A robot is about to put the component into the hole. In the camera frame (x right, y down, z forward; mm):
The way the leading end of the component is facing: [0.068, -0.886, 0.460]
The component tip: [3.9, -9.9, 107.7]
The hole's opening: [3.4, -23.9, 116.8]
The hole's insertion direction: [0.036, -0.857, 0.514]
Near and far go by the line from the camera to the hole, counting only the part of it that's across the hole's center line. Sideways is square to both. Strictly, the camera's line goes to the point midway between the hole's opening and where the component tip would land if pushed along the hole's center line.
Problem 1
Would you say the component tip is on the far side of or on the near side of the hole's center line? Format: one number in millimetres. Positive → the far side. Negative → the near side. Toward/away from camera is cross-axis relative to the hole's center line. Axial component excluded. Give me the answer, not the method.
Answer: -0.6

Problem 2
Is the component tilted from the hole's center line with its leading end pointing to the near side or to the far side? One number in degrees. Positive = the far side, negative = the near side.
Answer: -4

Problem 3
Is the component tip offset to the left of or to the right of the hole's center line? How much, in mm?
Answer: right, 1.1 mm

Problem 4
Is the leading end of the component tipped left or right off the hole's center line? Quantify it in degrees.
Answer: right, 2°
